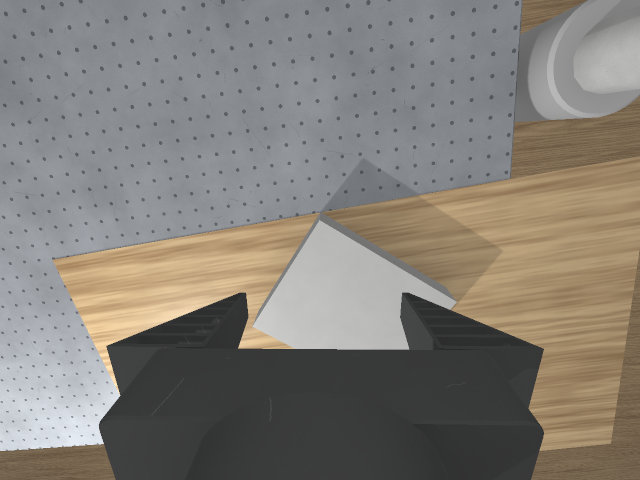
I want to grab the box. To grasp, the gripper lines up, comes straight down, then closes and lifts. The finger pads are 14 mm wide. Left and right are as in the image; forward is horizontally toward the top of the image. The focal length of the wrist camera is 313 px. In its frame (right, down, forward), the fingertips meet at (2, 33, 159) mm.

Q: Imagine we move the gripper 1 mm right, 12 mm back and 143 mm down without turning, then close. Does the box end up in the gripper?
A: No

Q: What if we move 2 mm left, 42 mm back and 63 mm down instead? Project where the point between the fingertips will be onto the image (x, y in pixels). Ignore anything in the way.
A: (322, 310)

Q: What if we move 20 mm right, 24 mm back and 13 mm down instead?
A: (359, 330)

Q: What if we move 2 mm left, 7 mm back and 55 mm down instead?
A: (322, 271)

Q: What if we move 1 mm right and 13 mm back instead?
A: (325, 326)

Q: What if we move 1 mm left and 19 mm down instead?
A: (322, 287)

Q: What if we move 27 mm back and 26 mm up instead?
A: (322, 387)

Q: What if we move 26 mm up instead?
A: (322, 336)

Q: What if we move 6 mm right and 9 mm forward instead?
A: (336, 289)
